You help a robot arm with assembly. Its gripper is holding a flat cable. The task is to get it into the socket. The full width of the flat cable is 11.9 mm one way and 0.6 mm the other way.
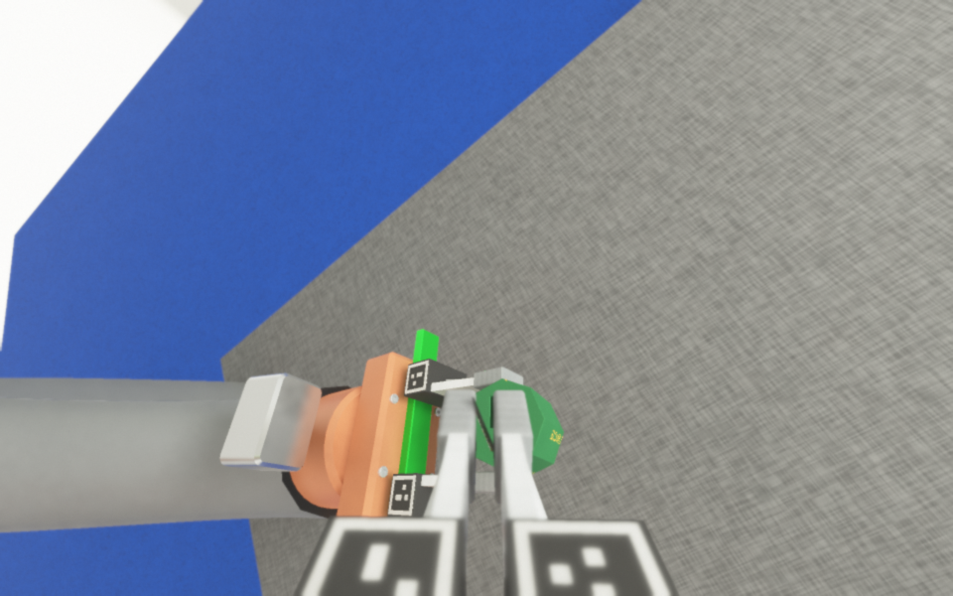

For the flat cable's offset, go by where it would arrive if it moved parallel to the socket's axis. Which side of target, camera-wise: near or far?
Near.
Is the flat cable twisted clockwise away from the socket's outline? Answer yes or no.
No
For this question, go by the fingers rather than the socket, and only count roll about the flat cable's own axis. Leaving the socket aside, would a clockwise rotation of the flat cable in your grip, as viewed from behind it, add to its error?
No
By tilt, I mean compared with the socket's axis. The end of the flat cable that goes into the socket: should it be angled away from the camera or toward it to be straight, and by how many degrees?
Toward the camera, 27°
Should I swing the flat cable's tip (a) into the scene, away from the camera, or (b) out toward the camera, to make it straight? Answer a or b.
b
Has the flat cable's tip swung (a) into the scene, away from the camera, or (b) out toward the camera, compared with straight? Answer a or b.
a
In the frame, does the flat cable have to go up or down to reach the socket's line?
It has to go up in the frame.
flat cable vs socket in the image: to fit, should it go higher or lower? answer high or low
high
